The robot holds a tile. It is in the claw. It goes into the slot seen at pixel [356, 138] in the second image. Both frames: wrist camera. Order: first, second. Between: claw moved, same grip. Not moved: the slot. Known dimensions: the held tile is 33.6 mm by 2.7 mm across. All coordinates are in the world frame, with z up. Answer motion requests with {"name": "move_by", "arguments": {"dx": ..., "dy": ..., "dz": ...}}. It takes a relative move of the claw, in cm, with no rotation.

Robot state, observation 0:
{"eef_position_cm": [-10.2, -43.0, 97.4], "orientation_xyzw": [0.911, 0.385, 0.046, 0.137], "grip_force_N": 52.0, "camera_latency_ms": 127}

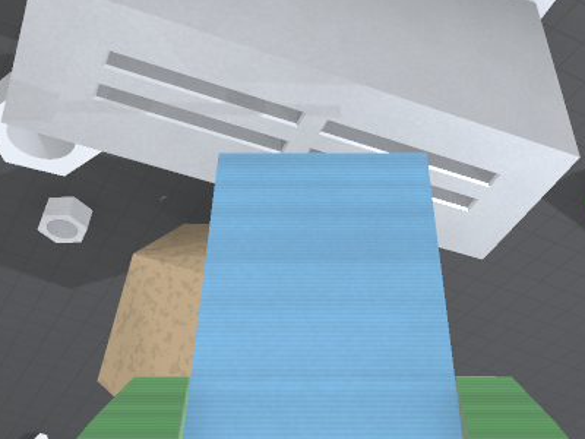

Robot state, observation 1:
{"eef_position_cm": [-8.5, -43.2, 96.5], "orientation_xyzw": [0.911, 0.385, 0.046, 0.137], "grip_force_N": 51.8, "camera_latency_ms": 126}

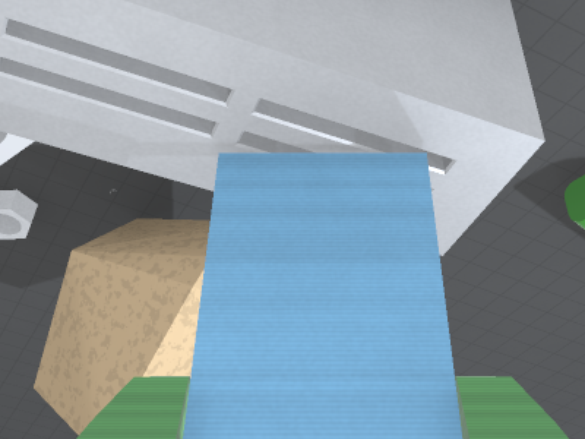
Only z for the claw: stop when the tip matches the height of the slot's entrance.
{"name": "move_by", "arguments": {"dx": 0.0, "dy": 0.0, "dz": -0.2}}
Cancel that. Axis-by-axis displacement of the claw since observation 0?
[1.7, -0.2, -0.9]
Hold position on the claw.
{"name": "move_by", "arguments": {"dx": 0.0, "dy": 0.0, "dz": 0.0}}
